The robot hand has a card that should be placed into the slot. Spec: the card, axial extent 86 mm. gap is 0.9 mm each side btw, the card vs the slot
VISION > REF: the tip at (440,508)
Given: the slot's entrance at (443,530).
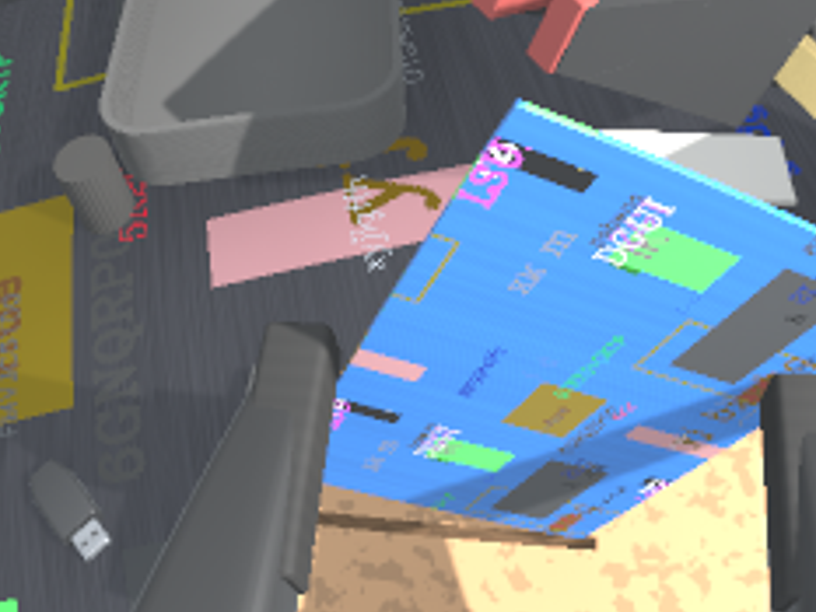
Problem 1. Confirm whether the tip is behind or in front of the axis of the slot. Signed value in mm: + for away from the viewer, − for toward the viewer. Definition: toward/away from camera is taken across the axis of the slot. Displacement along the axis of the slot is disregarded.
0.1
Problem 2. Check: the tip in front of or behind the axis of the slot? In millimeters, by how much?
0.1 mm behind
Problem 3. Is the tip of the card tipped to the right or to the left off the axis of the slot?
Left
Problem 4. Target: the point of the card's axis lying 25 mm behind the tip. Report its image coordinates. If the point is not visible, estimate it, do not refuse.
(501,452)
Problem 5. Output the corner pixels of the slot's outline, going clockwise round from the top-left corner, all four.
(295,508), (597,536), (596,550), (293,522)
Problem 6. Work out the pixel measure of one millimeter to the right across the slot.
5.5
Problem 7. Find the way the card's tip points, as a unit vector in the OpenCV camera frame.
[-0.49, 0.46, 0.74]
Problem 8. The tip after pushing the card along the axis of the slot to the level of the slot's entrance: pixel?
(443,530)
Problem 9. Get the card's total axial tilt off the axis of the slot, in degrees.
23.9
